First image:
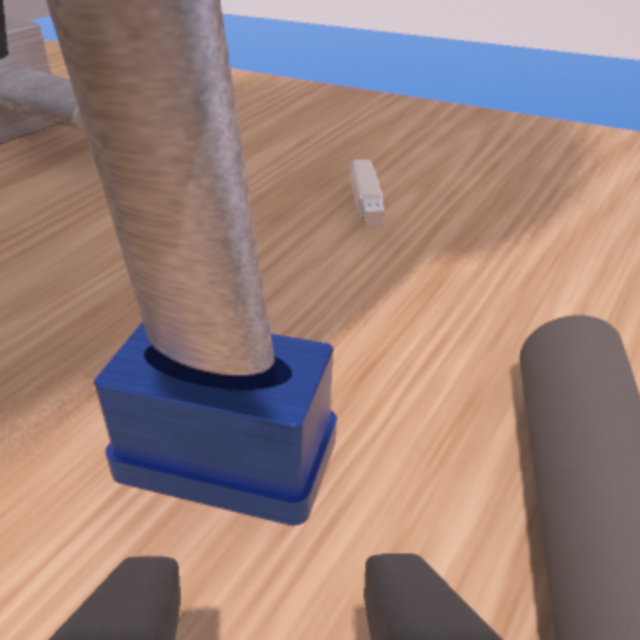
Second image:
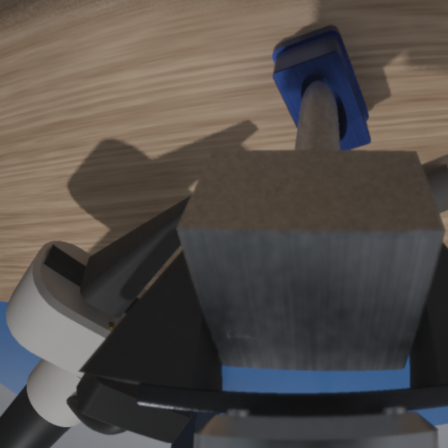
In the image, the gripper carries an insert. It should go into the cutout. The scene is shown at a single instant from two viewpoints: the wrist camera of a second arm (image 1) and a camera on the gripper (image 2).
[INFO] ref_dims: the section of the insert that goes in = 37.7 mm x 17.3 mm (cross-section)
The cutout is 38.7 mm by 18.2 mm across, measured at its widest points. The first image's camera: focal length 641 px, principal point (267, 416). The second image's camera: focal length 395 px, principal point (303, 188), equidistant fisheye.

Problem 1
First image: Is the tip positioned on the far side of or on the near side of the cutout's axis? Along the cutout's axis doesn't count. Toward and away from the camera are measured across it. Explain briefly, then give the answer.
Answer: The first image: tip at (208, 346), cutout at (216, 362)
The second image: tip at (318, 119), cutout at (324, 110)
Let g be the gap along the axis, d the offset away from the first image's camera, and s the offset to the right in the first image
s ≈ -1.6 mm
In the first image it looks 3.9 mm out along the axis: 0.79 g + 0.61 d = 3.9
In the second image it looks 3.9 mm out along the axis: 0.49 g - 0.58 d + 0.65 s = 3.9
Solving: g = 7.0 mm, d = -2.6 mm
=> Near side
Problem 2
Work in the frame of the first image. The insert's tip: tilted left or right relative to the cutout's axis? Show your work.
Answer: Tip at (208, 346)
50 mm back along its center line: (157, 125)
If it were straight, that would be at (183, 126)
The difference has a component of 26.8 px left
At about 5.48 px/mm, that's 26.8 / 5.48 = 4.9 mm
Its back end leans asin(4.9 / 50) = 6° that way, so its tip points right
=> Right
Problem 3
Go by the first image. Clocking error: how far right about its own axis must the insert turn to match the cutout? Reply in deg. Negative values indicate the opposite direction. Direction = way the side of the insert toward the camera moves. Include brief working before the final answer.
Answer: Across its tip, its midline runs from (185, 364) to (229, 330)
Matched to the cutout, that would run from (195, 366) to (219, 328)
So it's rolled about 20° left
=> 20
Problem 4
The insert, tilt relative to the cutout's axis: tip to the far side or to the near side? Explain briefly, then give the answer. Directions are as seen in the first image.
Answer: Tip at (208, 346)
50 mm back along its center line: (157, 125)
If it were straight, that would be at (183, 126)
The difference has a component of 4.0 px to the far side
At about 1.84 px/mm, that's 4.0 / 1.84 = 2.2 mm
Its back end leans asin(2.2 / 50) = 3° that way, so its tip points to the near side
=> Near side
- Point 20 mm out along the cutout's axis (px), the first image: (209, 292)
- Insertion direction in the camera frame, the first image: [0.03, 0.73, 0.68]
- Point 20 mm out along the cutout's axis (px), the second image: (326, 133)
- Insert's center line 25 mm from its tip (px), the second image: (317, 145)
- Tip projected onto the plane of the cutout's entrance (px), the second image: (318, 111)
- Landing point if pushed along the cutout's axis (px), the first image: (210, 369)
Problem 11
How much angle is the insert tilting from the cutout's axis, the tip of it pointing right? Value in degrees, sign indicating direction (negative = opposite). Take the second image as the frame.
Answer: 2
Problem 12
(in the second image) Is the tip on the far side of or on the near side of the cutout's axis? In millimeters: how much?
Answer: 0.6 mm to the far side
